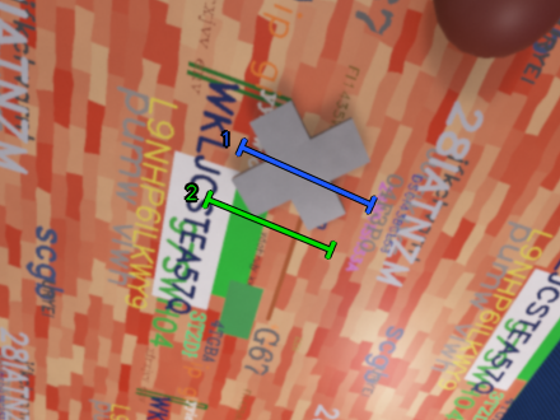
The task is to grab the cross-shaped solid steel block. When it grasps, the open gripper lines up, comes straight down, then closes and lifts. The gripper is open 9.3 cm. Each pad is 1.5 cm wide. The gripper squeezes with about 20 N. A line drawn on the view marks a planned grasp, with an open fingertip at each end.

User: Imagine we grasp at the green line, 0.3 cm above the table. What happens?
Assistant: A finger catches its edge, and pushes it aside.
